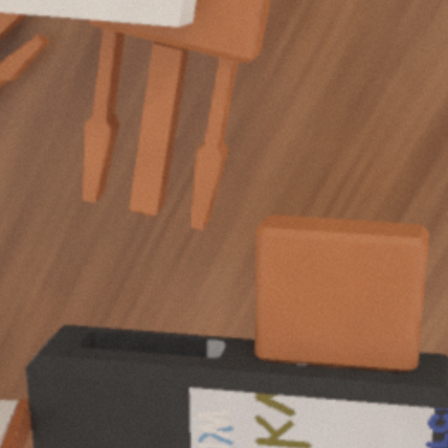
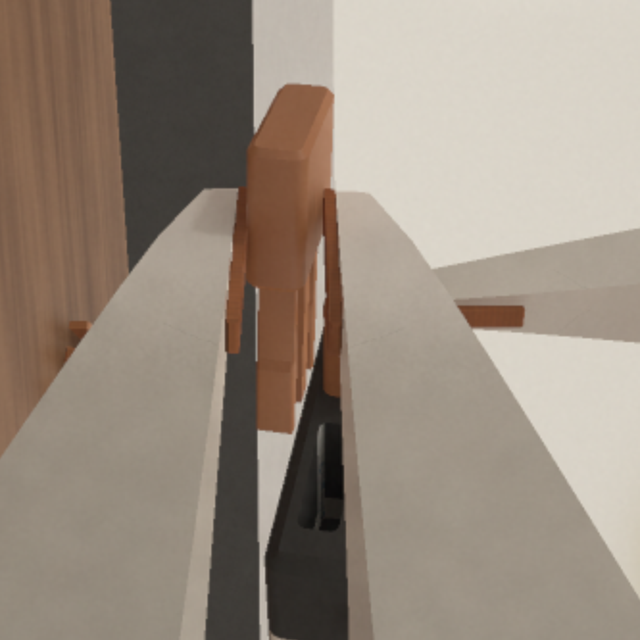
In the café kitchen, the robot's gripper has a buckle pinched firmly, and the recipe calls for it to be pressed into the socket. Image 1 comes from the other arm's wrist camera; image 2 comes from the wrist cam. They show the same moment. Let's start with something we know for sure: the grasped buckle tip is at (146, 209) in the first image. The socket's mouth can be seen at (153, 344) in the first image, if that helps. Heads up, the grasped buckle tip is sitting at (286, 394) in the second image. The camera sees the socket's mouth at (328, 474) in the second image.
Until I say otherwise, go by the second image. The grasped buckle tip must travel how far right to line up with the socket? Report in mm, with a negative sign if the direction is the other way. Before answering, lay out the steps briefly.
Leading end at (286, 394), socket at (328, 474)
Gap along the axis ≈ 20.8 mm
Pushed straight in, it lands at (289, 478)
Its miss has a component of 39.9 px left
Scale that way ≈ 5.78 px/mm
Offset = 39.9 / 5.78 = 6.9 mm
Answer: +6.9

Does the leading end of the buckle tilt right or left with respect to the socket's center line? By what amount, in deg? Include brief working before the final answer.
Leading end at (286, 394)
30 mm back along its center line: (290, 232)
If it were straight, that would be at (281, 253)
The difference has a component of 8.5 px right
At about 6.68 px/mm, that's 8.5 / 6.68 = 1.3 mm
Its back end leans asin(1.3 / 30) = 2° that way, so its leading end points left
Answer: 2° left

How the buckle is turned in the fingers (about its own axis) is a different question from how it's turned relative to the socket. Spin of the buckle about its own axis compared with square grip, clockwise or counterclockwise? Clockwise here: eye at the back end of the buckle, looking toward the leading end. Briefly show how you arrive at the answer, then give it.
Across its leading end, its midline runs from (269, 392) to (303, 396)
Square in the fingers, that would run from (268, 394) to (304, 395)
So it's rolled about 10° clockwise
Answer: clockwise

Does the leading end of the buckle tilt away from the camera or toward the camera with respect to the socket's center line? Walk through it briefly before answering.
Leading end at (286, 394)
30 mm back along its center line: (290, 232)
If it were straight, that would be at (281, 253)
The difference has a component of 23.2 px away from the camera
At about 4.24 px/mm, that's 23.2 / 4.24 = 5.5 mm
Its back end leans asin(5.5 / 30) = 11° that way, so its leading end points toward the camera
Answer: toward

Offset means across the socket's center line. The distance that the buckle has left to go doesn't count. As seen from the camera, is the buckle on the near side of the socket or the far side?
near

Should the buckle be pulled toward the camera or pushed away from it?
pushed
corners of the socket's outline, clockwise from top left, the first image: (90, 330), (227, 341), (219, 358), (77, 347)
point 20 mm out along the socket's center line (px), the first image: (148, 227)
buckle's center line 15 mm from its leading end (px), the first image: (160, 118)
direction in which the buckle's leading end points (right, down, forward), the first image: [-0.21, 0.84, 0.50]
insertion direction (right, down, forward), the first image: [-0.02, 0.88, 0.48]
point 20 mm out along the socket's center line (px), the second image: (328, 394)
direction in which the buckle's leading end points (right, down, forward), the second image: [-0.03, 0.89, 0.46]
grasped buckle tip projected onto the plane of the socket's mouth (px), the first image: (151, 328)

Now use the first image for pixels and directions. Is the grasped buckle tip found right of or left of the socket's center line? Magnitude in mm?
0.2 mm left

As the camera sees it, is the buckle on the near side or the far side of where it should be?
the far side
